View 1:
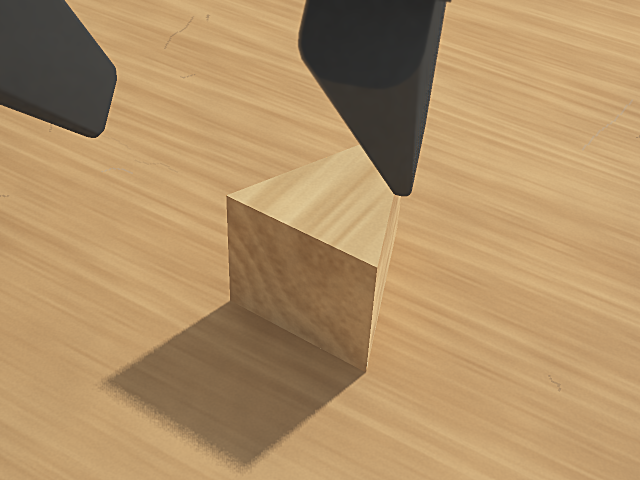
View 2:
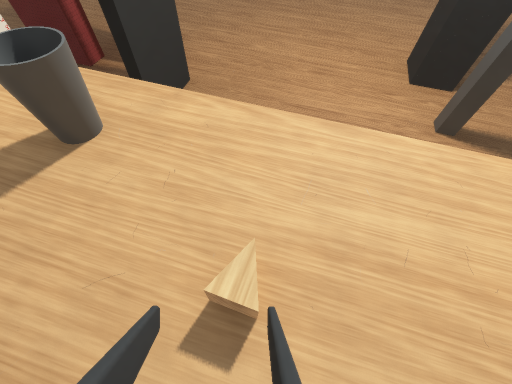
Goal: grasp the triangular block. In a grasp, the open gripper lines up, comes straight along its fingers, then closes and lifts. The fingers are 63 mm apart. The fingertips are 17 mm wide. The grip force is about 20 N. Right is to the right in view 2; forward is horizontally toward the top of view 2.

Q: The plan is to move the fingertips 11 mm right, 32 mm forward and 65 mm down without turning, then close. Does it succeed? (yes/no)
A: yes

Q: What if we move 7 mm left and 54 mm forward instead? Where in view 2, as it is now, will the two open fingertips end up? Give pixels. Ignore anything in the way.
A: (166, 232) and (255, 233)

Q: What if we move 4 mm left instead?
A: (153, 317) and (260, 318)

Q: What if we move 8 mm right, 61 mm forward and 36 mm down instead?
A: (197, 243) and (272, 244)
